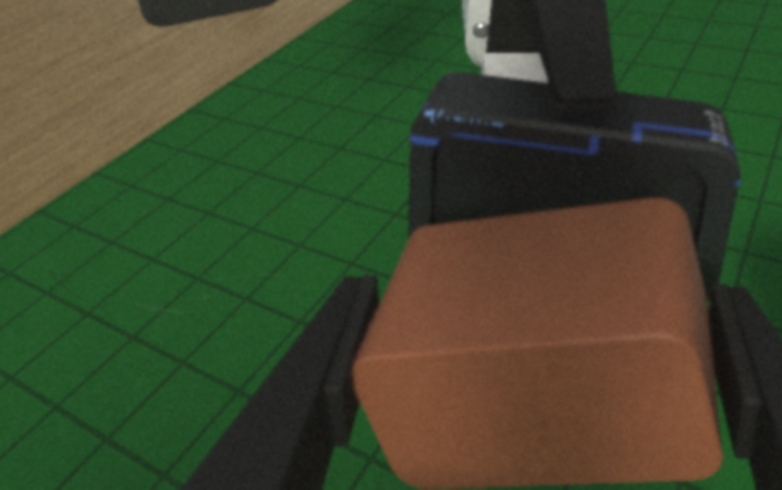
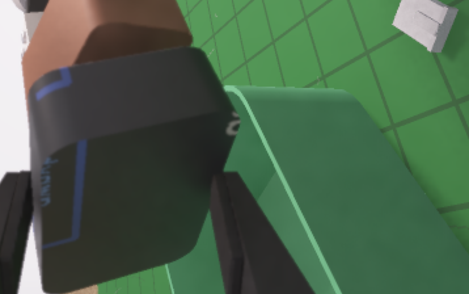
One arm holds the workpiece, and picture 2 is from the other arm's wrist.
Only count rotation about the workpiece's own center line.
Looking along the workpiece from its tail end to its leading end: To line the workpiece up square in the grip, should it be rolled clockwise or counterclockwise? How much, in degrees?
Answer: Clockwise, 16 degrees

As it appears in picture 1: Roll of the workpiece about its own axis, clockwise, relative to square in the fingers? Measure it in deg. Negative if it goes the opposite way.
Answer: -16

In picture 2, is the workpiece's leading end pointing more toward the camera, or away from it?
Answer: Toward
